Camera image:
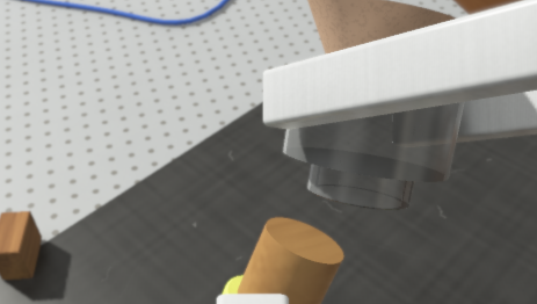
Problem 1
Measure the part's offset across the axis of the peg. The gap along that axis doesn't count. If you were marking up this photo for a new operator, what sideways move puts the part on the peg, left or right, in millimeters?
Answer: Left, 8 mm

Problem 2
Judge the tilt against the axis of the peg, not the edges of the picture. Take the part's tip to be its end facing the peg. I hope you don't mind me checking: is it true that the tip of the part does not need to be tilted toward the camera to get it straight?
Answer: Yes

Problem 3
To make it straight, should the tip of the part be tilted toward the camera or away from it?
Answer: The tip should be tilted 5° away from the camera.

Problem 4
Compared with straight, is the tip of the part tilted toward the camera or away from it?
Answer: The tip is tilted 5° toward the camera.

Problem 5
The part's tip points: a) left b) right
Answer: b

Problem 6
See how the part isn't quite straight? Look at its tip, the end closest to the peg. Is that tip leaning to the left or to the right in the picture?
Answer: Right
